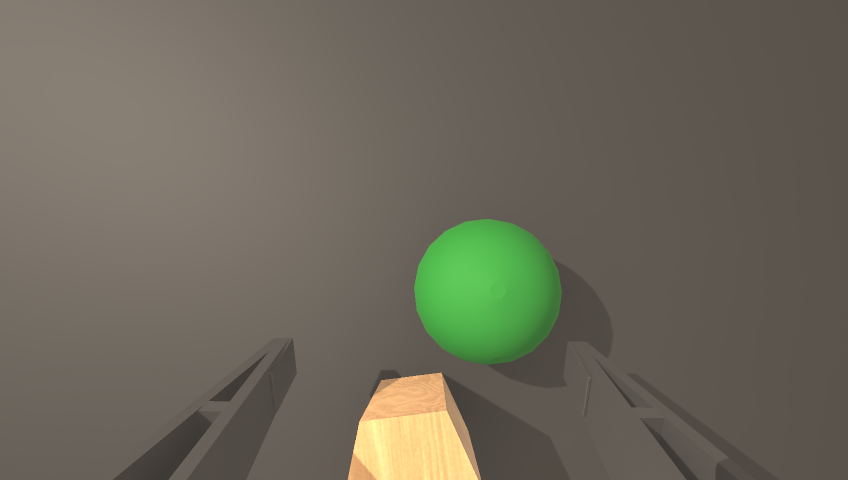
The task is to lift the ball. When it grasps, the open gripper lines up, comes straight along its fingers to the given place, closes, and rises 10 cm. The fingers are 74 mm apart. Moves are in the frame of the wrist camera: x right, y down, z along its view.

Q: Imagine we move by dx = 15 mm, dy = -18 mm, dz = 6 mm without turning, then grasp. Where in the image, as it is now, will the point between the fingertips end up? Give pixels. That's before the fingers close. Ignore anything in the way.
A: (481, 288)

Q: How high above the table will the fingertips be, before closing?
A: 27 mm

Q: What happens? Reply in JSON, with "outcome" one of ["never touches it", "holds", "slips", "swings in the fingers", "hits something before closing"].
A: {"outcome": "holds"}
